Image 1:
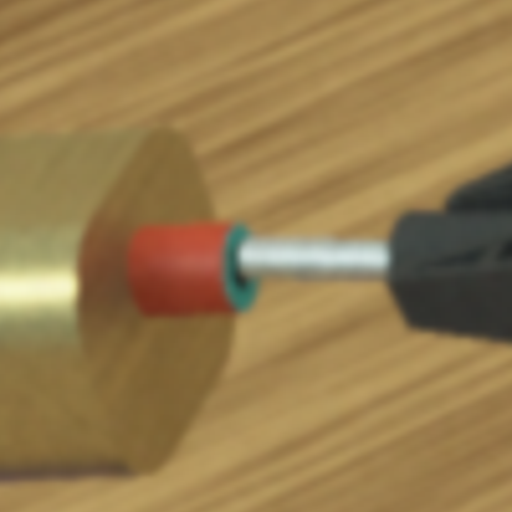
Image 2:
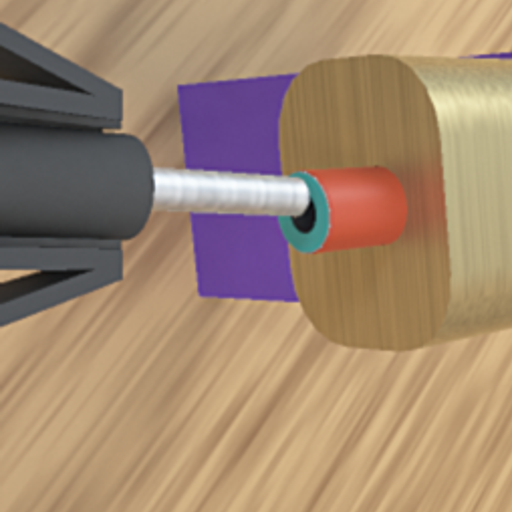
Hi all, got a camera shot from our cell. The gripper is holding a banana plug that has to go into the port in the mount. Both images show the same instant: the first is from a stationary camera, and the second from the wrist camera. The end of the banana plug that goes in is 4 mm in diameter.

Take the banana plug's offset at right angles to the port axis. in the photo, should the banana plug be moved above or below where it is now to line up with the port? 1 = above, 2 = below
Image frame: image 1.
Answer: 2
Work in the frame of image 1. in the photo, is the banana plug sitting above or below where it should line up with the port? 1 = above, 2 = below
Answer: 1
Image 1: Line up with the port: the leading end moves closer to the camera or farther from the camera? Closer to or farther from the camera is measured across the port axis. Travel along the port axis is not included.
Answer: Farther
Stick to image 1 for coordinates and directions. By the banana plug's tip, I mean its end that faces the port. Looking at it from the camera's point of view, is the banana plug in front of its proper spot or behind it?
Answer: front
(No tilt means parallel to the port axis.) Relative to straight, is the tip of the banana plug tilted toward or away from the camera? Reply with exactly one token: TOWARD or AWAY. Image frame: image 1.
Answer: AWAY
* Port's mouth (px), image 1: (241, 267)
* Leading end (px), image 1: (244, 258)
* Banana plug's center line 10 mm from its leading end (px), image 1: (336, 260)
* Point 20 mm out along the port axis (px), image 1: (433, 257)
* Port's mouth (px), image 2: (303, 212)
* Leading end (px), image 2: (300, 197)
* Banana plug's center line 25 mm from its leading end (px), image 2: (41, 182)
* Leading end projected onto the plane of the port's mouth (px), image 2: (313, 196)
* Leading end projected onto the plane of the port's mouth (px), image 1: (229, 259)
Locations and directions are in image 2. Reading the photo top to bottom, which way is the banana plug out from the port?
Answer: Toward the top
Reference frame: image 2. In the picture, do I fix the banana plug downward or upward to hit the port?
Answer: Fix it downward in the picture.
